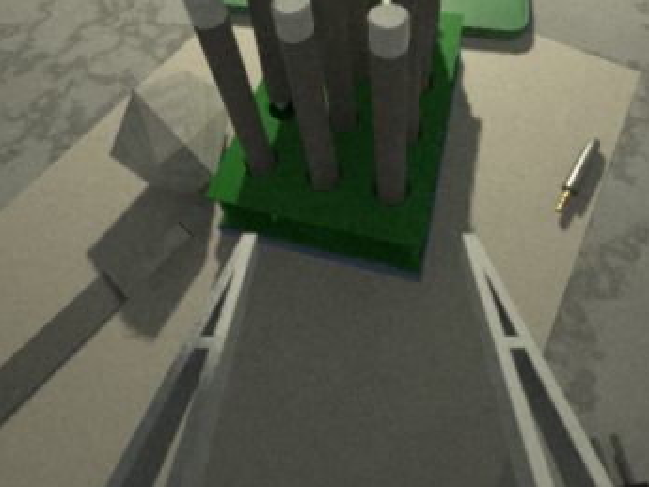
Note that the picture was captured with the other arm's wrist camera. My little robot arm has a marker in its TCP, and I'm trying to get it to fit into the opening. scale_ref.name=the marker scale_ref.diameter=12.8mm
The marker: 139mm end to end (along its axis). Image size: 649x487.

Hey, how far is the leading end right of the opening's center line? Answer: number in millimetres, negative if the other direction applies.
-1

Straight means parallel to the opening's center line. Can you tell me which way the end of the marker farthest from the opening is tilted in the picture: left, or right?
Right

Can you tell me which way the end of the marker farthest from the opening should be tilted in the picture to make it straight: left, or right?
Left

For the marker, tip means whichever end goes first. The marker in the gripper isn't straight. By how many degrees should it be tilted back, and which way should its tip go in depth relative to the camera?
4.7°, tip toward the camera

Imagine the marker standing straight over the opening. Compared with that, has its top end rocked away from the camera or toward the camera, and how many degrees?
Toward the camera, 4.7 degrees.

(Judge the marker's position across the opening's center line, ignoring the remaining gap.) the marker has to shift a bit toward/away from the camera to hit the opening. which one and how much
away, 4 mm

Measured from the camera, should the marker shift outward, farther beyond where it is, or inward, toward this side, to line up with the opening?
Outward

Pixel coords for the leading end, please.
[282, 110]

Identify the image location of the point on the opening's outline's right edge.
[298, 102]

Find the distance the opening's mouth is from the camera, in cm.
28.6 cm

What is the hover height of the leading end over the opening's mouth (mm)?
3 mm

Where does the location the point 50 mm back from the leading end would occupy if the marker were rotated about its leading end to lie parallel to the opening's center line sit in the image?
[265, 45]

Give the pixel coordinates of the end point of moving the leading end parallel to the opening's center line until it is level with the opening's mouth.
[283, 113]

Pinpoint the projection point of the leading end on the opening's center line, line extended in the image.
[282, 103]
